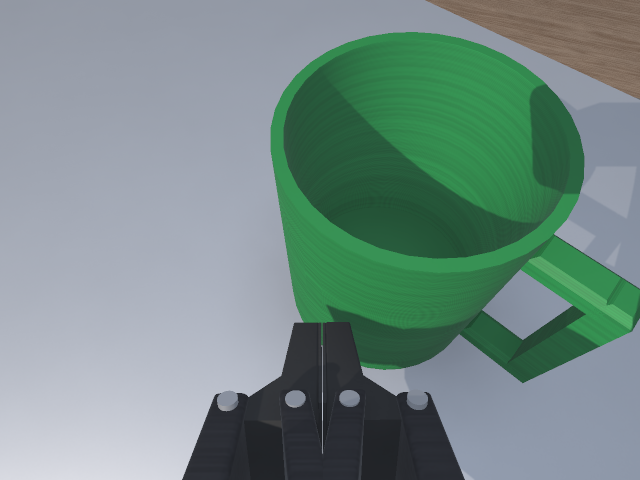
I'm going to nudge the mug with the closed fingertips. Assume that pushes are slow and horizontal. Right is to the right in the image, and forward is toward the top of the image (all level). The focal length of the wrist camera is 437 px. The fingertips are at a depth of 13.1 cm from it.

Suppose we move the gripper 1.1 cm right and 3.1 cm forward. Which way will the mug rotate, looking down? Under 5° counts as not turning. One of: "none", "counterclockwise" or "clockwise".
clockwise

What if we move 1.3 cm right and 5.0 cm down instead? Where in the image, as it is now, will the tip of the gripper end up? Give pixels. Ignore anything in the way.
(353, 381)

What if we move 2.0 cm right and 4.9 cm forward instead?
(378, 212)
